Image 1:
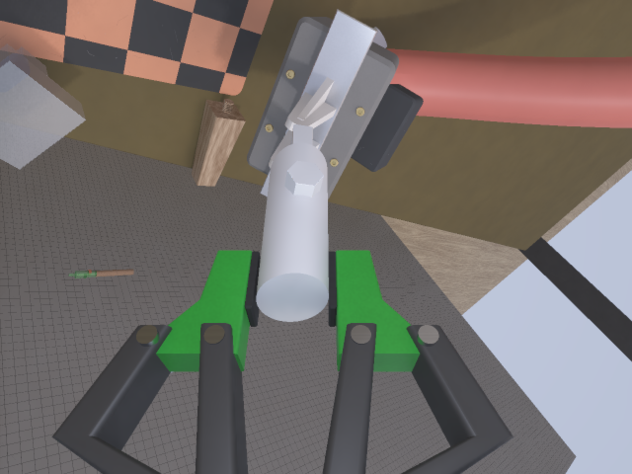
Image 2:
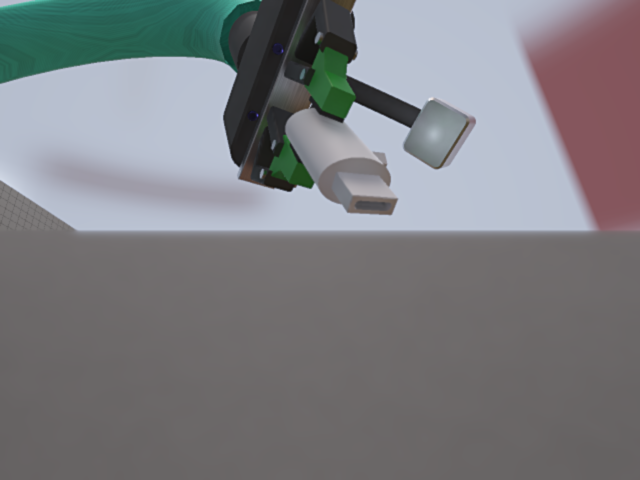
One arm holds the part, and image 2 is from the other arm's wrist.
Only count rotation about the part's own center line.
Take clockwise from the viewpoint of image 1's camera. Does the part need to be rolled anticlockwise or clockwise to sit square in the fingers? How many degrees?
anticlockwise, 11.0°
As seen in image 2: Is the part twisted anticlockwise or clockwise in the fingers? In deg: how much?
anticlockwise, 11.0°
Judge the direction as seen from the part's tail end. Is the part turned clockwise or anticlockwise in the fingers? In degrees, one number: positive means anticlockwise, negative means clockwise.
-11.0
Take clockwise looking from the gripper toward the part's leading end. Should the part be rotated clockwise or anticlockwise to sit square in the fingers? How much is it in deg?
anticlockwise, 11.0°
